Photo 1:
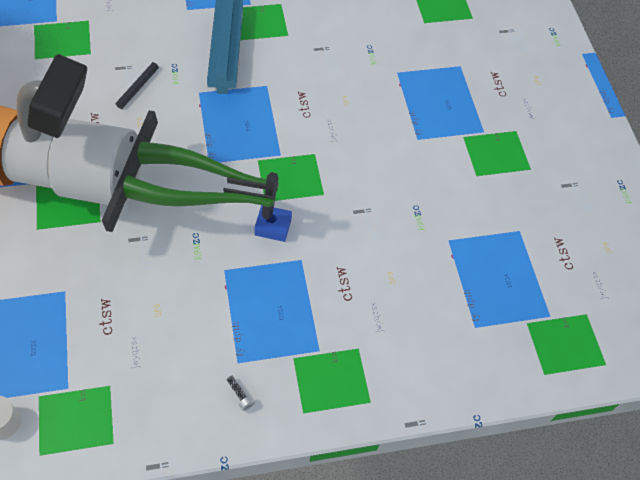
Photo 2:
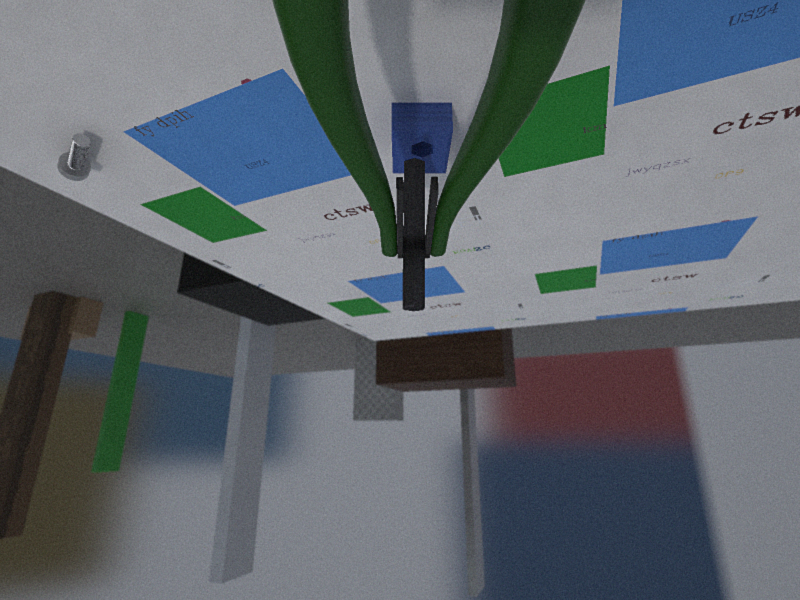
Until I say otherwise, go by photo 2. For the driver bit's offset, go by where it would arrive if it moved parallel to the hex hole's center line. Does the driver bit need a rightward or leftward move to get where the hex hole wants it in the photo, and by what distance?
Rightward, 3.2 mm
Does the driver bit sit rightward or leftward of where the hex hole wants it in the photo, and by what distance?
Leftward, 3.2 mm
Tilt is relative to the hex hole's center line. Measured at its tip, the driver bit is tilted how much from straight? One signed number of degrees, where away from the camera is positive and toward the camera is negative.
-5°
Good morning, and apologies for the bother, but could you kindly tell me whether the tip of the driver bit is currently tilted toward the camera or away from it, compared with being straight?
Toward
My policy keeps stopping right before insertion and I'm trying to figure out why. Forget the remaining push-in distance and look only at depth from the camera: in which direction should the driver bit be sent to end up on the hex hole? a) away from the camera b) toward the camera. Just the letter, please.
a
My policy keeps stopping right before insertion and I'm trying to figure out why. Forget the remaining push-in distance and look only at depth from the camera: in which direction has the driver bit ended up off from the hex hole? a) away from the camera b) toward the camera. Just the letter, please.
b
